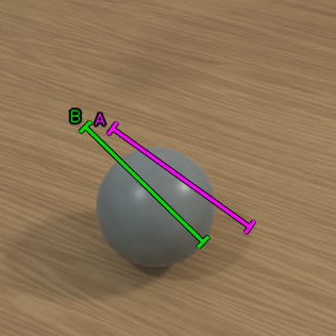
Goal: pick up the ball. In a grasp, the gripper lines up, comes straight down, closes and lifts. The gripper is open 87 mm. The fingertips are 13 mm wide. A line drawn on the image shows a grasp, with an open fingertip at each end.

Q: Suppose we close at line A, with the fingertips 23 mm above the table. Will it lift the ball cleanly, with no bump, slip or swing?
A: No.
